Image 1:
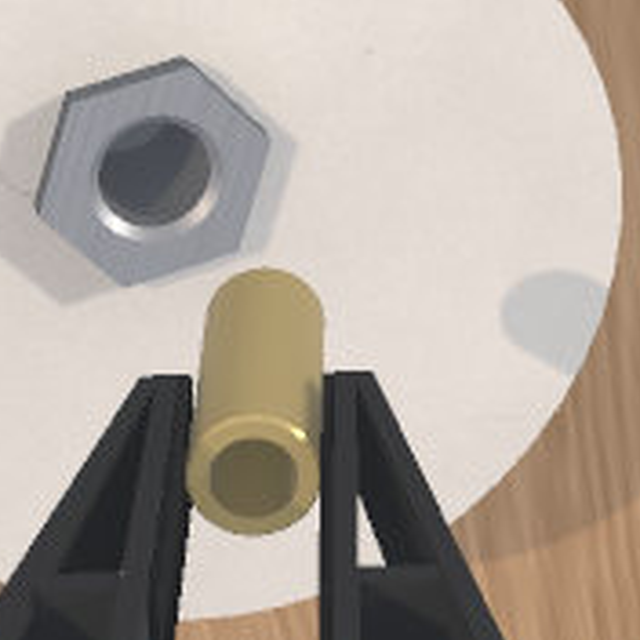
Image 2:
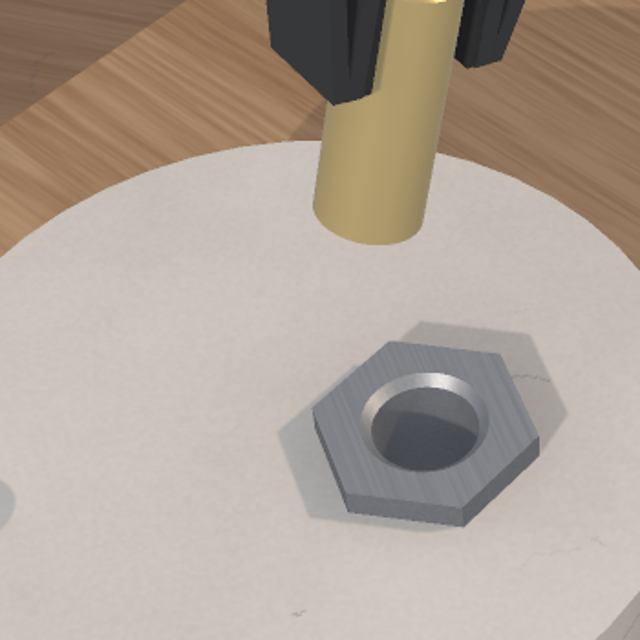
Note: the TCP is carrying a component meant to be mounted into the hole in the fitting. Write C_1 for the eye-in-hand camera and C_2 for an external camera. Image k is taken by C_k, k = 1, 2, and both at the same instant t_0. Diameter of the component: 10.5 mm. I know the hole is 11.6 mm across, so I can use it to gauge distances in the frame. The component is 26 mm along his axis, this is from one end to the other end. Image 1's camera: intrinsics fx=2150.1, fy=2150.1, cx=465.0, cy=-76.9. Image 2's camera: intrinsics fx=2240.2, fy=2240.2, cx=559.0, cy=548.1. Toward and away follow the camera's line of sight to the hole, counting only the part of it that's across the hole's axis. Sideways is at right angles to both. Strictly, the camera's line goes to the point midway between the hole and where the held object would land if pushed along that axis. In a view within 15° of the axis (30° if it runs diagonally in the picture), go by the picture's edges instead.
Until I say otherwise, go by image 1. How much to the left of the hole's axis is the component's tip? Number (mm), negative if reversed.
-3.0
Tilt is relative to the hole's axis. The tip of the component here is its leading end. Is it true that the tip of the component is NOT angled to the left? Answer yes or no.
yes
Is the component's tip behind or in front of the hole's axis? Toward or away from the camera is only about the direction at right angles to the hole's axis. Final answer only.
behind
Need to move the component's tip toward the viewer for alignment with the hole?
yes
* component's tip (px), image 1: [265, 322]
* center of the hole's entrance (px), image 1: [156, 178]
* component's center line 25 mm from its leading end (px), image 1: [254, 470]
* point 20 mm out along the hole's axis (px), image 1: [195, 259]
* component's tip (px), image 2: [368, 210]
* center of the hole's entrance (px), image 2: [424, 421]
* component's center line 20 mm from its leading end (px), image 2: [398, 28]
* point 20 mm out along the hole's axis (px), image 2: [412, 293]
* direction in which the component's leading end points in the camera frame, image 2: [-0.19, 0.71, 0.68]
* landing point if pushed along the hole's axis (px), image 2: [394, 433]
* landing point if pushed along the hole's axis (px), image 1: [191, 180]
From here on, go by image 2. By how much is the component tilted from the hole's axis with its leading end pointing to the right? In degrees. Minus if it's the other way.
-12.9
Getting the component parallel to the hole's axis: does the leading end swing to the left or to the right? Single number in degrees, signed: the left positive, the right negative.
-12.9
